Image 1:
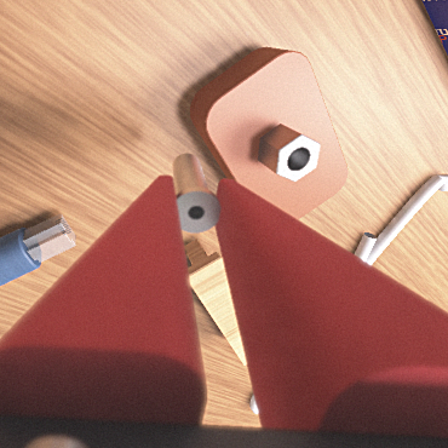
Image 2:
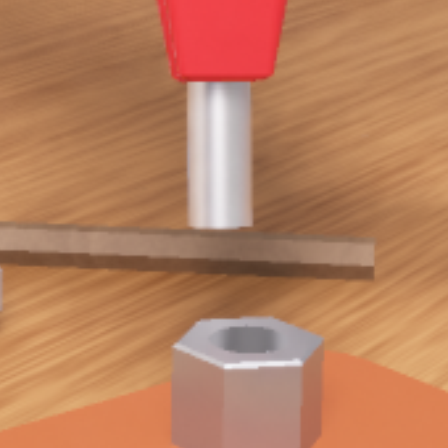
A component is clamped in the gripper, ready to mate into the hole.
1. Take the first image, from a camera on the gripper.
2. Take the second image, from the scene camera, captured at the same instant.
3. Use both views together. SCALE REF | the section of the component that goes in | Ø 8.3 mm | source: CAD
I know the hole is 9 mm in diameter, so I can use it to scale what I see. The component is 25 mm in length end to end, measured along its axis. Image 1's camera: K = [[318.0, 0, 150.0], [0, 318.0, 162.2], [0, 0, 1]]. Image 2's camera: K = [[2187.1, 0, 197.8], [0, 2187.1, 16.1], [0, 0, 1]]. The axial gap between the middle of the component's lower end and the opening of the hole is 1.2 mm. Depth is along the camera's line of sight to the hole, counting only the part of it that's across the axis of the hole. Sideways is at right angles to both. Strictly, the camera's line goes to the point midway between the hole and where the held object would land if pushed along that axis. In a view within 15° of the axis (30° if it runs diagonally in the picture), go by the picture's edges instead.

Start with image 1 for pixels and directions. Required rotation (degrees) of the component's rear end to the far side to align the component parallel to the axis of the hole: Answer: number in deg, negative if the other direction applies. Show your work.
Tip at (186, 166)
20 mm back along its center line: (193, 201)
If it were straight, that would be at (213, 200)
The difference has a component of 12.7 px to the near side
At about 3.39 px/mm, that's 12.7 / 3.39 = 3.7 mm
Its rear end leans asin(3.7 / 20) = 11° that way, so its tip points to the far side
Answer: 11
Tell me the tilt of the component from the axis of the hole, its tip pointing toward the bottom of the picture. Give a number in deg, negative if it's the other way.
-9
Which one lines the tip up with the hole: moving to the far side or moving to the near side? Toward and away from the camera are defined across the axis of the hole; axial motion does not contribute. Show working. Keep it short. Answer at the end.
Image 1: tip at (186, 166), hole at (298, 159)
Image 2: tip at (220, 226), hole at (248, 339)
Let g be the gap along the axis, d the offset away from image 1's camera, and s the offset downward in image 1
s ≈ 23.5 mm
In image 1 it looks -24.0 mm out along the axis: 0.7 g + 0.7 d - 0.1 s = -24.0
In image 2 it looks 14.5 mm out along the axis: 0.94 g - 0.29 d + 0.17 s = 14.5
Solving: g = 1.2 mm, d = -32.2 mm
Answer: far side
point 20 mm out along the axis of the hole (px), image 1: (345, 188)
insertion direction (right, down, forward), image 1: [-0.23, -0.40, 0.89]
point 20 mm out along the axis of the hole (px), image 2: (253, 167)
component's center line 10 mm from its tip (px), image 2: (219, 148)
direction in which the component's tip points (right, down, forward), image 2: [0.01, 1.00, -0.04]
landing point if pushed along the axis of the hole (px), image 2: (220, 234)
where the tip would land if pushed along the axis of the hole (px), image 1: (185, 164)
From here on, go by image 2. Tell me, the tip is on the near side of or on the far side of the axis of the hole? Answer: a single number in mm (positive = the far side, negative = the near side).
39.4
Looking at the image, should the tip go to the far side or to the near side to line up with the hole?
near side
